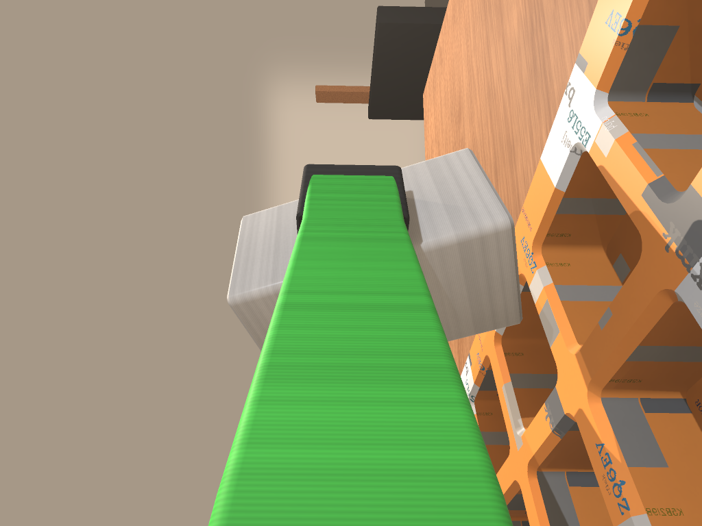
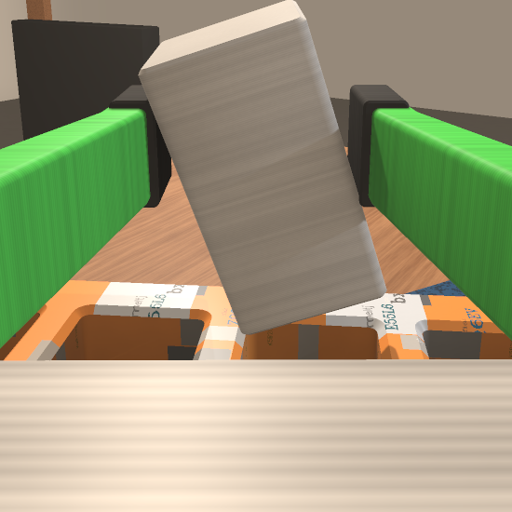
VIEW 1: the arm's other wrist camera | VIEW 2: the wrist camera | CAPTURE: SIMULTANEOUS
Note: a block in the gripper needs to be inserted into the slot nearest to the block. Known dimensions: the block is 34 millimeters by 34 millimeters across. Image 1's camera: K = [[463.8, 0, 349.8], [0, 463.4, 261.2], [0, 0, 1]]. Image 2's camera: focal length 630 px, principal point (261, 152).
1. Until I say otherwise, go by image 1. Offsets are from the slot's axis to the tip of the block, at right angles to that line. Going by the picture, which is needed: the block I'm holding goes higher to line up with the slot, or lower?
lower
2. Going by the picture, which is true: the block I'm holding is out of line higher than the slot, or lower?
higher
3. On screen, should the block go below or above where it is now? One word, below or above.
below
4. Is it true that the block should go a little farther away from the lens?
No
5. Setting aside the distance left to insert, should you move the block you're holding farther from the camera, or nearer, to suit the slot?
Nearer
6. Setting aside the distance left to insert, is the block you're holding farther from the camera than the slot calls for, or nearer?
Farther
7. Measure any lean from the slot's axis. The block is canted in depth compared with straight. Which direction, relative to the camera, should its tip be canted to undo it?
Away from the camera
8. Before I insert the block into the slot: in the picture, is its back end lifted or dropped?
Dropped
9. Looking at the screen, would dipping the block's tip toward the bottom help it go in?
Yes
